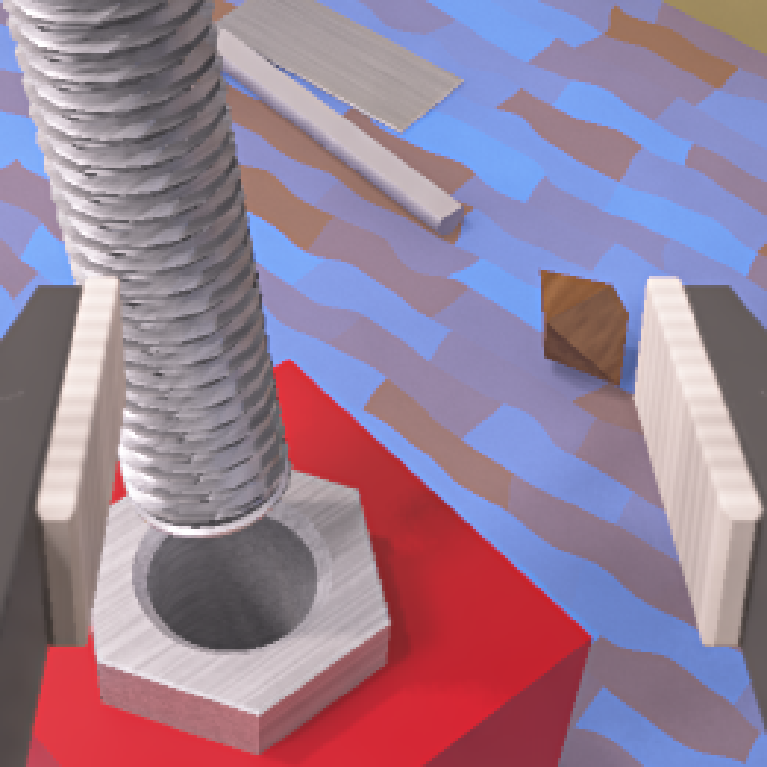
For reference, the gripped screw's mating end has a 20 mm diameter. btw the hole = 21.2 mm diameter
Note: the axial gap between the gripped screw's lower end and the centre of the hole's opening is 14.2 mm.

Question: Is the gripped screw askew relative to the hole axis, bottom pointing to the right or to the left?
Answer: right
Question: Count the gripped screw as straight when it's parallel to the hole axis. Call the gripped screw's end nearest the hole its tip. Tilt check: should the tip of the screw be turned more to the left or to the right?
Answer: left
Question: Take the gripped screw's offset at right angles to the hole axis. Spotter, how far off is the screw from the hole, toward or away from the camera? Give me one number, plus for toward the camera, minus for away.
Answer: -2.7 mm
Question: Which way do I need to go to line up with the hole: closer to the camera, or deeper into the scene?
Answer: Closer to the camera.
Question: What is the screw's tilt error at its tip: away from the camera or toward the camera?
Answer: The tip is off by 8.3° toward the camera.
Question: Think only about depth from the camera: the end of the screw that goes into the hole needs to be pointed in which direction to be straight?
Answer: Away from the camera
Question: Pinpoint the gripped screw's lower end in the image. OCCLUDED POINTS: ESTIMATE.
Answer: (209, 482)
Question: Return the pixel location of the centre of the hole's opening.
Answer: (232, 570)
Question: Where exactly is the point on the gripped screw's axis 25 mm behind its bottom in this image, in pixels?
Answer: (175, 319)
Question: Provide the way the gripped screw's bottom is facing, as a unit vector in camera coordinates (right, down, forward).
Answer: [0.11, 0.74, 0.66]
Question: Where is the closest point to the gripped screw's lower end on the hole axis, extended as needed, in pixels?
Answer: (232, 500)
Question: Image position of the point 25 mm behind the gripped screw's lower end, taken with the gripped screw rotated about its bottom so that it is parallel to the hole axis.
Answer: (207, 340)
